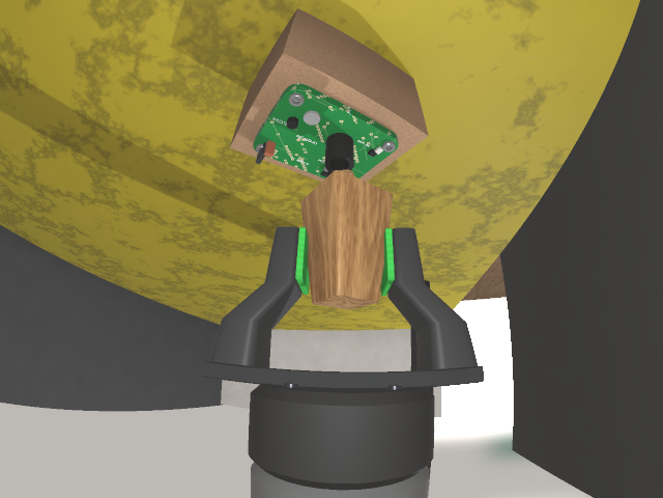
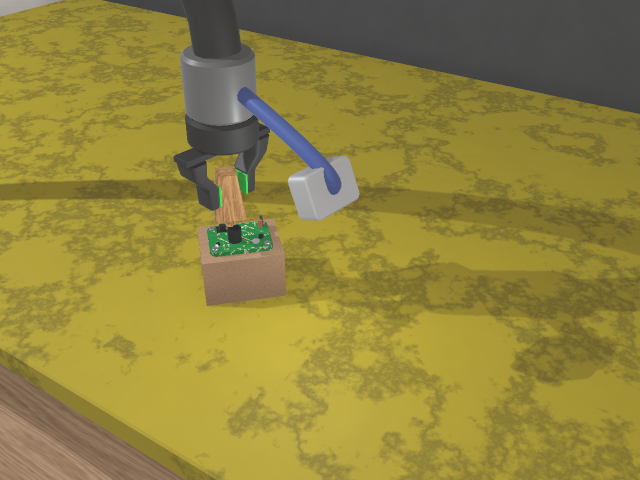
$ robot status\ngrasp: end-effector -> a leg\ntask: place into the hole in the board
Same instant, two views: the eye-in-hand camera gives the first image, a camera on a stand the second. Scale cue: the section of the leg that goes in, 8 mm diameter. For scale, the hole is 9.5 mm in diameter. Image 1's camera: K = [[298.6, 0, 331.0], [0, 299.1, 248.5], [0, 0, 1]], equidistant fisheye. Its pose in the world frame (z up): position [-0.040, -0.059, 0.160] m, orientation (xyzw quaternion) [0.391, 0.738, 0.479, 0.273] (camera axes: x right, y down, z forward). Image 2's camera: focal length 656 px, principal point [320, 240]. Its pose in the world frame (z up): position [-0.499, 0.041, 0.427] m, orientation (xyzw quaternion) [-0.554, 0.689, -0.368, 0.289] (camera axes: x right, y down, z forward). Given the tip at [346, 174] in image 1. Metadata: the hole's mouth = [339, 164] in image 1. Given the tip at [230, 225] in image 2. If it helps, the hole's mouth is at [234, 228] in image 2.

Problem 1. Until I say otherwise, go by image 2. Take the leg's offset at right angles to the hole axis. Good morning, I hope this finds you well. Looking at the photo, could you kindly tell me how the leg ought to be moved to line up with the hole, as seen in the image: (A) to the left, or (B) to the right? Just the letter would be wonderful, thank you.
B
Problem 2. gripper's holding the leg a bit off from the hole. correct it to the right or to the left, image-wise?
to the right
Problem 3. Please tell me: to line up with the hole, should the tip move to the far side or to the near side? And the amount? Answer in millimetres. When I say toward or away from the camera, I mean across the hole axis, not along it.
0 mm
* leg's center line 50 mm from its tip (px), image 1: [345, 279]
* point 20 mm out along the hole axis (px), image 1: [338, 201]
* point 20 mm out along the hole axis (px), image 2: [232, 210]
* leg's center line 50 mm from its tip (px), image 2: [226, 180]
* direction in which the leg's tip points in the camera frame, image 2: [-0.01, 0.83, 0.56]
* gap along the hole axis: 4 mm
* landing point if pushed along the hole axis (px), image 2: [230, 228]
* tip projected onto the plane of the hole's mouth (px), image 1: [346, 167]
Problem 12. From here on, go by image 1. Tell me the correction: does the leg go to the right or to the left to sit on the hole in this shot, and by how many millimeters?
To the left, 3 millimeters
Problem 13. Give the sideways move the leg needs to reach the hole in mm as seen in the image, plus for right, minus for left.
-3 mm
